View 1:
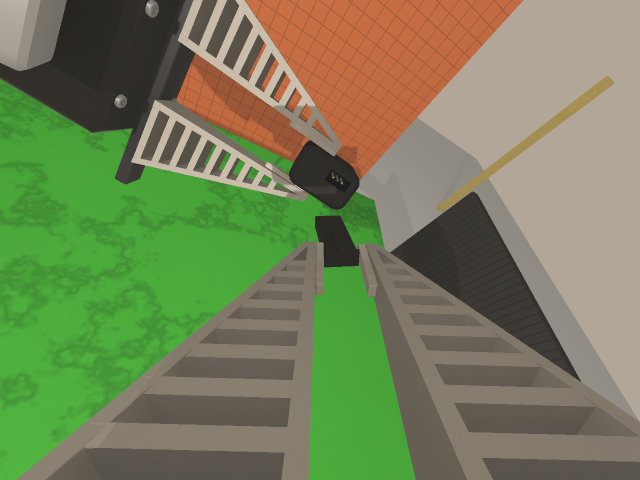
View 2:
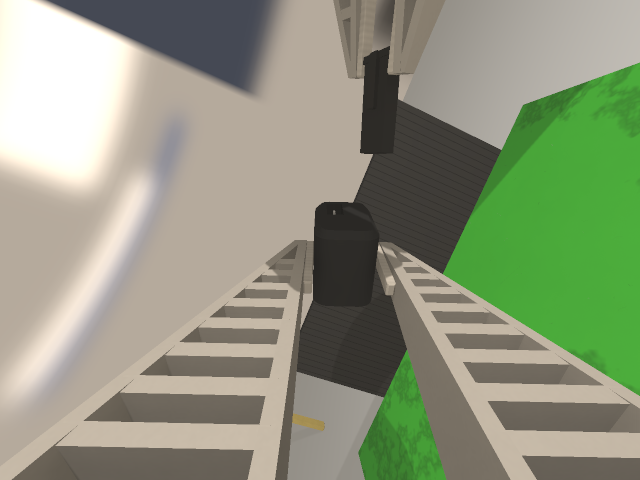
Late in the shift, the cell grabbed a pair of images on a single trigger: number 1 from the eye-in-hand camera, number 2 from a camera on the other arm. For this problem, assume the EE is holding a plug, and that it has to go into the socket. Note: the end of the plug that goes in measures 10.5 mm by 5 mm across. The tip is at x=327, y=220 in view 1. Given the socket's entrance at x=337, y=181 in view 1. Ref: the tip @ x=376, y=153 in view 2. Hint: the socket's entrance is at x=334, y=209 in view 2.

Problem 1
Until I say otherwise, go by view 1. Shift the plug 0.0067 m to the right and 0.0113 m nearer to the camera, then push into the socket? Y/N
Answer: No. Swing the plug's rear end 8 deg to the left and 7 deg nearer to the camera, pivoting on its tip. Twist it 32 deg clockwise, as seen from its rear end. Then make that move, and slide it straight in.
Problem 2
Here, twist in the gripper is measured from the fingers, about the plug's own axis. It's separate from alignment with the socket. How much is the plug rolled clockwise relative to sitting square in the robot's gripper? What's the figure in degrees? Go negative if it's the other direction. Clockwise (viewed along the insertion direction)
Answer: 0
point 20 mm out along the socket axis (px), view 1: x=340, y=193
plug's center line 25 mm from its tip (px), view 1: x=339, y=253
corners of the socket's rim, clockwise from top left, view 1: x=331, y=169, x=351, y=182, x=344, y=192, x=324, y=179
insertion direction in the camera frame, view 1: [0.00, -0.43, 0.90]
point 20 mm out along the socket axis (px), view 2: x=337, y=149
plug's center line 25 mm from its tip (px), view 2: x=381, y=68
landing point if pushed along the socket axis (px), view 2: x=370, y=207
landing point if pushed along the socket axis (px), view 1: x=326, y=206
